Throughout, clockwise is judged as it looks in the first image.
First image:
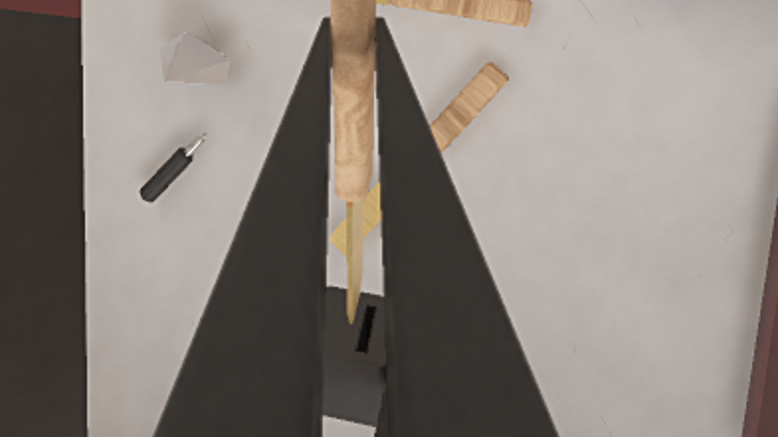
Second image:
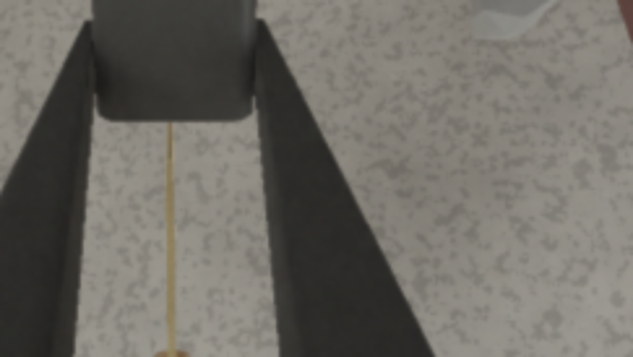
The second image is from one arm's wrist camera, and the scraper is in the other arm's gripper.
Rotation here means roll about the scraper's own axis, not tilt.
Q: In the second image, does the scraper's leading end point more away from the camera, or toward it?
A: Toward

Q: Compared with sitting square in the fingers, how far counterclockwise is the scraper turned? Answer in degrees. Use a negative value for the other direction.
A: -12

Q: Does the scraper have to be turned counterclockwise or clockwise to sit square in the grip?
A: Counterclockwise
